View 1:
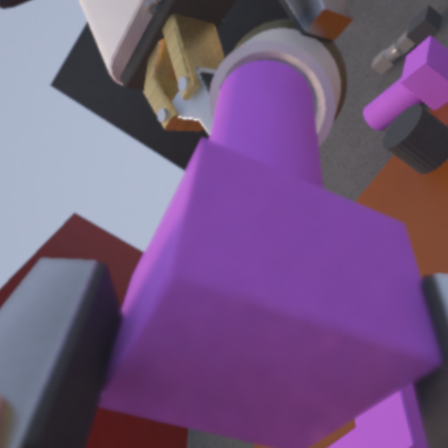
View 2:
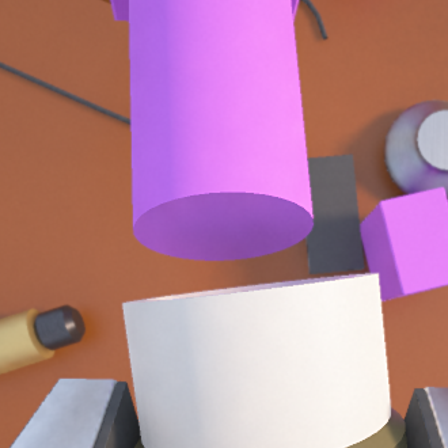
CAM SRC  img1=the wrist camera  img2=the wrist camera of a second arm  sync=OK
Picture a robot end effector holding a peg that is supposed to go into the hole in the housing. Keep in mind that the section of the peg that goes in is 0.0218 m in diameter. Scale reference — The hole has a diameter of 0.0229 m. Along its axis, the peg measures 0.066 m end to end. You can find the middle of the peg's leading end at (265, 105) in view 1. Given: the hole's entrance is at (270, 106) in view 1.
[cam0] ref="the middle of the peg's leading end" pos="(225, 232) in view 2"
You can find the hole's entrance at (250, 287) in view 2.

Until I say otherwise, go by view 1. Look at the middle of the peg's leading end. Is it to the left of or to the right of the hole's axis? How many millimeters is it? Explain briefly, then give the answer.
Tip at (265, 105), hole at (270, 106)
Gap along the axis ≈ 7.1 mm
Pushed straight in, it lands at (272, 96)
Its miss has a component of 1.6 px to the right
Scale that way ≈ 4.01 px/mm
Offset = 1.6 / 4.01 = 0.4 mm
Answer: 0.4 mm right

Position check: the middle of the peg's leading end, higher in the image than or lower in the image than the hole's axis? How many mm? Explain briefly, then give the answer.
Tip at (265, 105), hole at (270, 106)
Gap along the axis ≈ 7.1 mm
Pushed straight in, it lands at (272, 96)
Its miss has a component of 10.5 px toward the top of the picture
Scale that way ≈ 3.97 px/mm
Offset = 10.5 / 3.97 = 2.6 mm
Answer: 2.6 mm higher

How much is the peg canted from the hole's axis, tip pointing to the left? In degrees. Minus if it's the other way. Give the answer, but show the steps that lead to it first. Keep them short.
Tip at (265, 105)
50 mm back along its center line: (256, 278)
If it were straight, that would be at (183, 220)
The difference has a component of 66.8 px to the right
At about 6.92 px/mm, that's 66.8 / 6.92 = 9.7 mm
Its back end leans asin(9.7 / 50) = 11° that way, so its tip points to the left
Answer: 11

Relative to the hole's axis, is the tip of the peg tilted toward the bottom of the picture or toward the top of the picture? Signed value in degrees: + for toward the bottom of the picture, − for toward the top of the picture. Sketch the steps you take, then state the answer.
Tip at (265, 105)
50 mm back along its center line: (256, 278)
If it were straight, that would be at (183, 220)
The difference has a component of 56.2 px toward the bottom of the picture
At about 5.78 px/mm, that's 56.2 / 5.78 = 9.7 mm
Its back end leans asin(9.7 / 50) = 11° that way, so its tip points toward the top of the picture
Answer: -11

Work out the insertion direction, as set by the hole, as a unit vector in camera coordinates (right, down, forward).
[0.24, -0.48, 0.84]

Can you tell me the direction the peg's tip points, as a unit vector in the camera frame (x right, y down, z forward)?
[0.04, -0.65, 0.76]

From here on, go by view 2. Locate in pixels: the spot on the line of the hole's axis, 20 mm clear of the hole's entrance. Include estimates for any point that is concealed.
(231, 127)

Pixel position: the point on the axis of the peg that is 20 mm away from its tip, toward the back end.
(216, 89)

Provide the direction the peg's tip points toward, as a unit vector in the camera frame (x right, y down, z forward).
[0.07, 0.98, -0.20]

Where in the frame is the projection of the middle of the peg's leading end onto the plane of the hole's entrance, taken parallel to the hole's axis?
(232, 290)
